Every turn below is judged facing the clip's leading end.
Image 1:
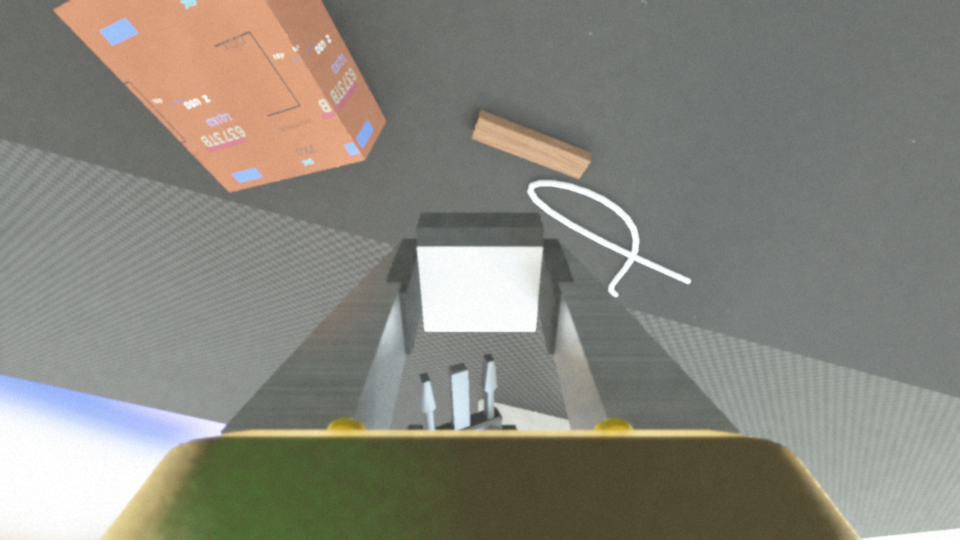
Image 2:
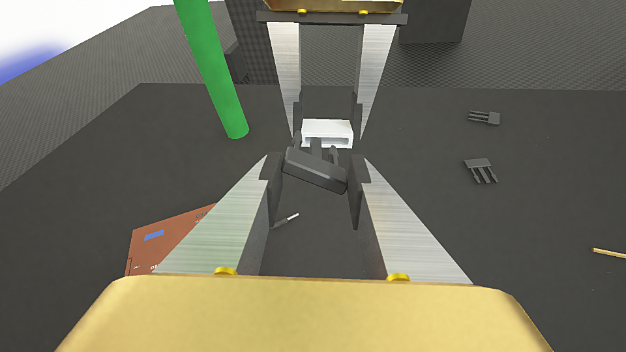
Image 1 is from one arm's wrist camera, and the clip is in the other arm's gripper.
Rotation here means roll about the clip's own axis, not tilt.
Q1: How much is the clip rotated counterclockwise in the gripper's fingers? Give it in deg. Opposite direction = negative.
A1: 22.8

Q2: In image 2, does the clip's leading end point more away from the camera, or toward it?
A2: away
